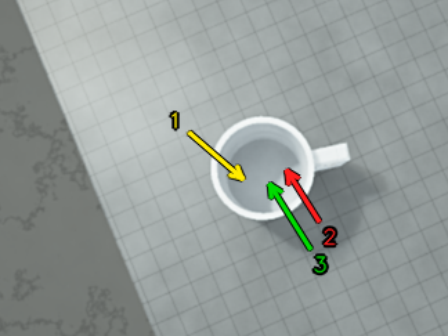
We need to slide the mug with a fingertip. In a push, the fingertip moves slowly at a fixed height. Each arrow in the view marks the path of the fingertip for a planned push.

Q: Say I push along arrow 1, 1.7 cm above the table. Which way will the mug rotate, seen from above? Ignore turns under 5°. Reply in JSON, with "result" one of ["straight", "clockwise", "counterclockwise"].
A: {"result": "counterclockwise"}
